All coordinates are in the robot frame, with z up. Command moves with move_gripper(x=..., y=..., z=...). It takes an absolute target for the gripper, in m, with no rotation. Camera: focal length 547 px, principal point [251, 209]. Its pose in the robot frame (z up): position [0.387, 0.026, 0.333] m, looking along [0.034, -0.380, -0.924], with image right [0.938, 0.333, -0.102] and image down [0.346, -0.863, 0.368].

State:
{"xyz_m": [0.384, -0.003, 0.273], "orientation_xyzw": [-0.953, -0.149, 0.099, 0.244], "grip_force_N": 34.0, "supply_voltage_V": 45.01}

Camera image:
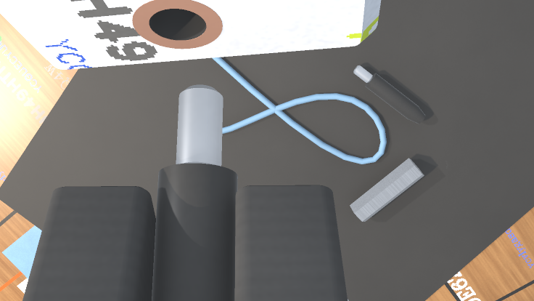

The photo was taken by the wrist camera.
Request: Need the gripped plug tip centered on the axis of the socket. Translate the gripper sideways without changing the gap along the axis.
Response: move_gripper(x=0.381, y=0.003, z=0.282)
